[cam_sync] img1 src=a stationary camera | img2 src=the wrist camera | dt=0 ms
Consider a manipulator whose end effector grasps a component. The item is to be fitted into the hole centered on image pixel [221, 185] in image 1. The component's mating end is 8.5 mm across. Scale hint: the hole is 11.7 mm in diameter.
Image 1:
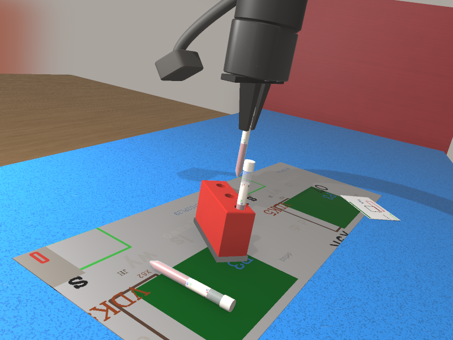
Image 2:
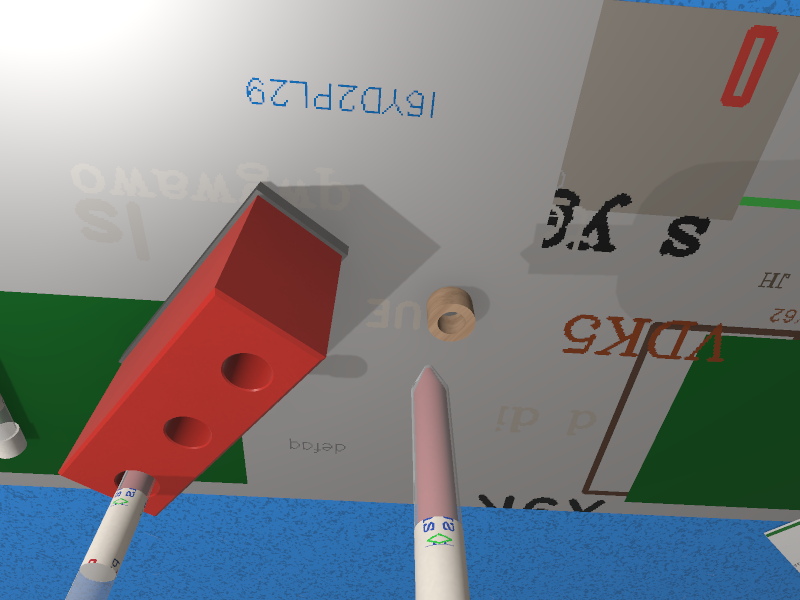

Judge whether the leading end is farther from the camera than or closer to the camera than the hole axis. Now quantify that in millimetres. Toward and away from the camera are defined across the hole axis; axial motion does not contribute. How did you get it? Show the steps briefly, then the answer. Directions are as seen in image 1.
Image 1: leading end at (237, 177), hole at (221, 185)
Image 2: leading end at (428, 368), hole at (247, 372)
Let g be the gap along the axis, d the offset away from image 1's camera, and s the offset to the right in image 1
s ≈ 16.3 mm
In image 1 it looks 13.6 mm out along the axis: 0.94 g + 0.34 d - 0.01 s = 13.6
In image 2 it looks -12.1 mm out along the axis: 0.7 g - 0.51 d + 0.5 s = -12.1
Solving: g = 0.2 mm, d = 40.0 mm
Answer: Farther, 40.0 mm
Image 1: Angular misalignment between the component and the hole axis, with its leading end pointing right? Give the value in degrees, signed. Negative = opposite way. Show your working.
Leading end at (237, 177)
50 mm back along its center line: (245, 137)
If it were straight, that would be at (245, 137)
The difference has a component of 0.0 px right
At about 0.86 px/mm, that's 0.0 / 0.86 = 0.0 mm
Its back end leans asin(0.0 / 50) = 0° that way
Answer: 0
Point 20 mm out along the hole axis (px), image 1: (224, 168)
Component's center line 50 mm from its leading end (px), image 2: (441, 571)
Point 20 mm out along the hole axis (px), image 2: (226, 437)
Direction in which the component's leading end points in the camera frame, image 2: [0.00, -0.58, 0.82]
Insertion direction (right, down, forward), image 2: [0.00, -0.58, 0.82]
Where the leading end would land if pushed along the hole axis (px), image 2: (428, 367)
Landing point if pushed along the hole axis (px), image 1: (237, 177)
